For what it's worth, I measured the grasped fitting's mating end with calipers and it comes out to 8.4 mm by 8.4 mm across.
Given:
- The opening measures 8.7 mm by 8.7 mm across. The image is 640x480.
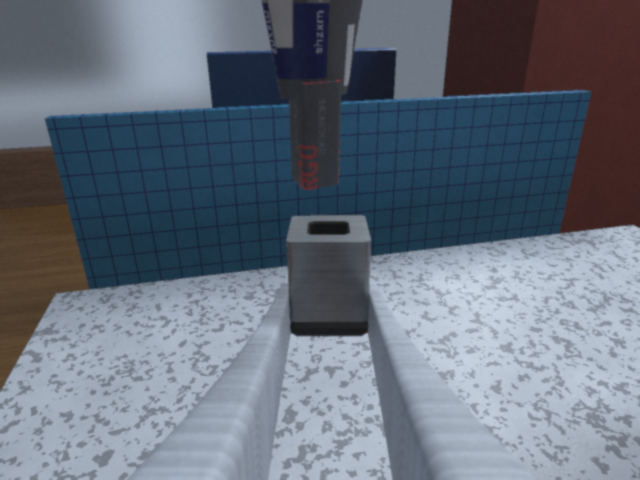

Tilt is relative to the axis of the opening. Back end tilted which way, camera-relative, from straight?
Toward the camera.
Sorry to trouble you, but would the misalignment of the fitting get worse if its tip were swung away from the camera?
Yes
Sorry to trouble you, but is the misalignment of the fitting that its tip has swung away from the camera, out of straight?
Yes
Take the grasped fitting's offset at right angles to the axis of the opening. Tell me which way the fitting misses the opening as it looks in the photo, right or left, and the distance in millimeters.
Left, 2.8 millimeters
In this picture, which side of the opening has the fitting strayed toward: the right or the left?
It has strayed toward the left.
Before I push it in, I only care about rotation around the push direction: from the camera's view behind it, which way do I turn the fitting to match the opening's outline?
Clockwise
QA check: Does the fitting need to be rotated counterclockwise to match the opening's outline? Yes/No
No
